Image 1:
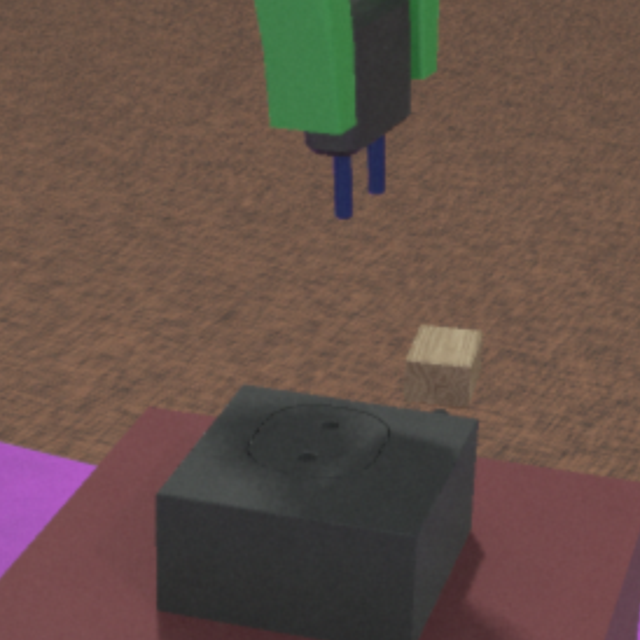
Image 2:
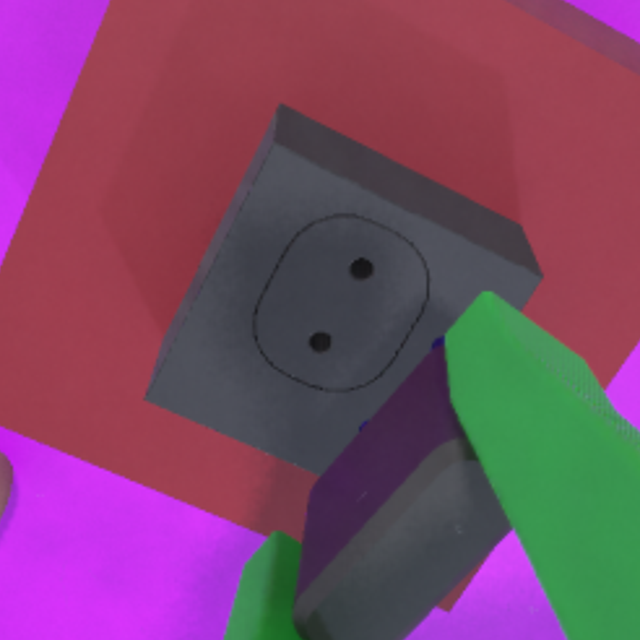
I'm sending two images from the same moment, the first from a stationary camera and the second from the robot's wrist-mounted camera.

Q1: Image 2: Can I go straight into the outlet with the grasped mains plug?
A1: Not yet. Swing the grasped mains plug's tail end 3.0° right, pivoting on its tip. Twist it 9.3° counterclockwise, as seen from its tail end. Move the grasped mains plug 11.3 mm left and 9.9 mm away from the camera. Then push it straight in.
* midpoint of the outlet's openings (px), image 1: [319, 439]
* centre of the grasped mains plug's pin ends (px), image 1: [360, 205]
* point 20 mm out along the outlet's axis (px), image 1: [321, 365]
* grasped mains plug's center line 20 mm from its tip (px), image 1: [358, 124]
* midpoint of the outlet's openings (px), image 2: [340, 306]
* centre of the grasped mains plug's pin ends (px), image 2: [407, 389]
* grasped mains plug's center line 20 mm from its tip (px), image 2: [408, 450]
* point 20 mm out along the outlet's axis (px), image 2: [341, 348]
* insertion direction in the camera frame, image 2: [-0.01, -0.44, 0.90]
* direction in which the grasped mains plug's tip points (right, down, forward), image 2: [0.04, -0.42, 0.91]
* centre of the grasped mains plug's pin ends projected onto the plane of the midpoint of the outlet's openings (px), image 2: [391, 259]
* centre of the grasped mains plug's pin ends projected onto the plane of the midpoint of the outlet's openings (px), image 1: [352, 419]
